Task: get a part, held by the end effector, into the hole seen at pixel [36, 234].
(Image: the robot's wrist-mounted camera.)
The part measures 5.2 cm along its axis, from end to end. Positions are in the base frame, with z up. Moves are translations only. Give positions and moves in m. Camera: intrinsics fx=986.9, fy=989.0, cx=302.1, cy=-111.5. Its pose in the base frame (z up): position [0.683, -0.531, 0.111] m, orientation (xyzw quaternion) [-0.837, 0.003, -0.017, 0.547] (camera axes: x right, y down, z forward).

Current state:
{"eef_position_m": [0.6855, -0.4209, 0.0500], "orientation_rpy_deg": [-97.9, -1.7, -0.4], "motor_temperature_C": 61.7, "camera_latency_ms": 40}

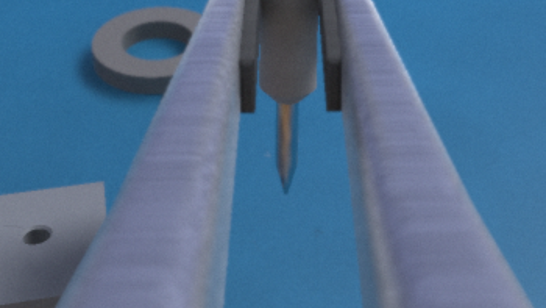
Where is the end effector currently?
[0.6855, -0.4209, 0.0500]
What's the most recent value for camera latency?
40 ms
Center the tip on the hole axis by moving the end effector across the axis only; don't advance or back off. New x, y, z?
[0.6543, -0.4268, 0.0499]
